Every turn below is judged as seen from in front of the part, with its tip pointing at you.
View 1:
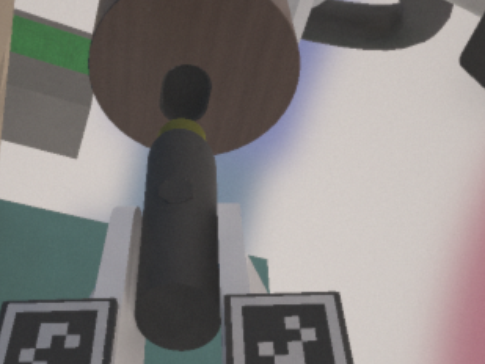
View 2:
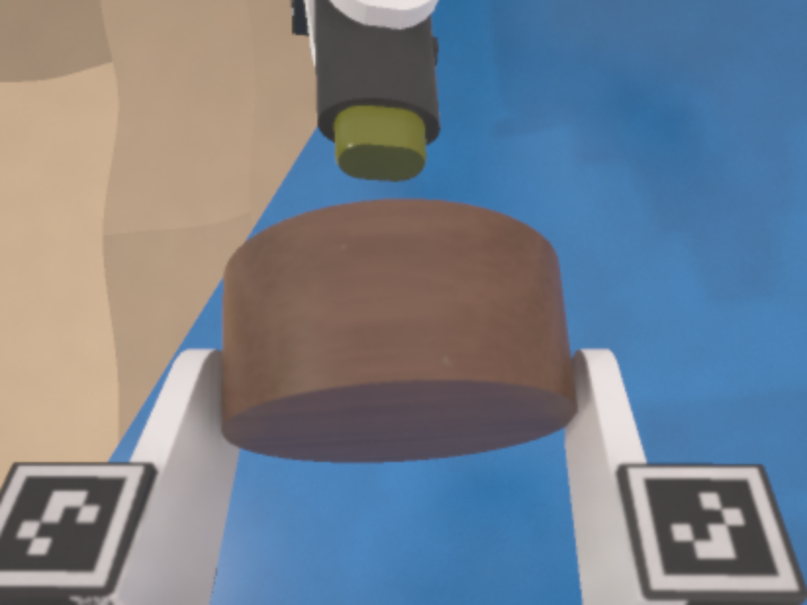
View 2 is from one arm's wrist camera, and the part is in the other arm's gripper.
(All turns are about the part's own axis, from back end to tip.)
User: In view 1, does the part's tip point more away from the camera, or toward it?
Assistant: Away
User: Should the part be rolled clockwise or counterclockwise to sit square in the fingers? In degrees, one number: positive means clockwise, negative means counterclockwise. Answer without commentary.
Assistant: 0
